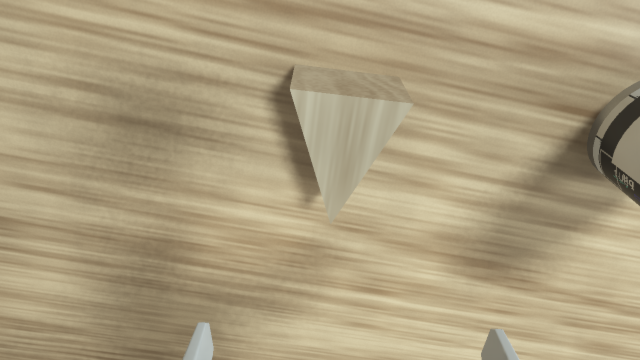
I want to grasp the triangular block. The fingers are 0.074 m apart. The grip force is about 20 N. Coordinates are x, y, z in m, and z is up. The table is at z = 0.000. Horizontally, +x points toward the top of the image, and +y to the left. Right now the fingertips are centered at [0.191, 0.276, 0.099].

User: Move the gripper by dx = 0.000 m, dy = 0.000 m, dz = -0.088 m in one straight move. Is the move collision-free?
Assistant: Yes.

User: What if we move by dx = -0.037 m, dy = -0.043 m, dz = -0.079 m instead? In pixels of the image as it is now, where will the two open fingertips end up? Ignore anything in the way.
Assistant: [349, 245] and [500, 249]
